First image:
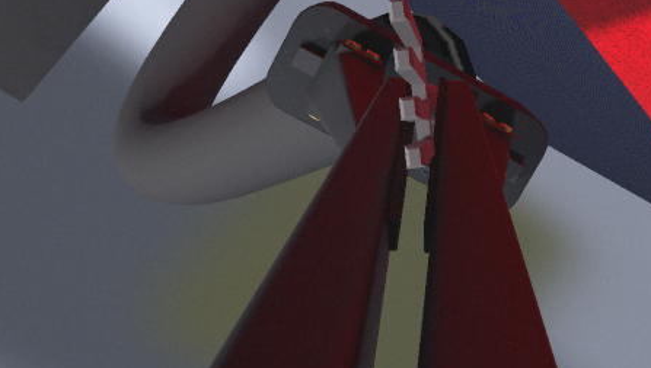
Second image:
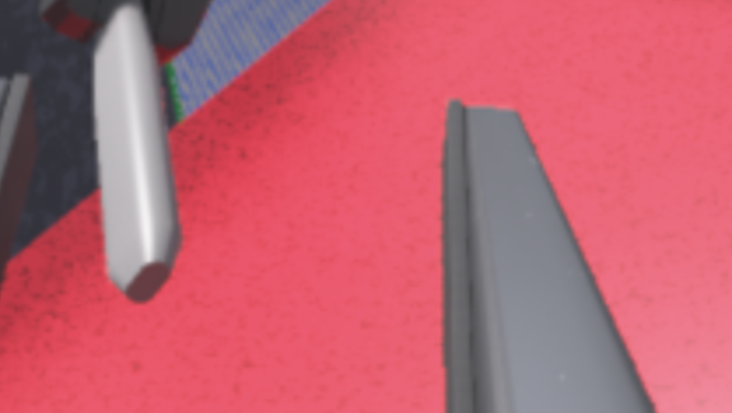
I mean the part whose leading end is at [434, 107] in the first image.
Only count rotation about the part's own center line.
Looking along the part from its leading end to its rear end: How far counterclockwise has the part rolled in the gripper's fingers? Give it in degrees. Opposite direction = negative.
-9.6

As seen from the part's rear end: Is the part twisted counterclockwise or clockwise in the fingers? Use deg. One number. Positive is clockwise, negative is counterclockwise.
-9.6
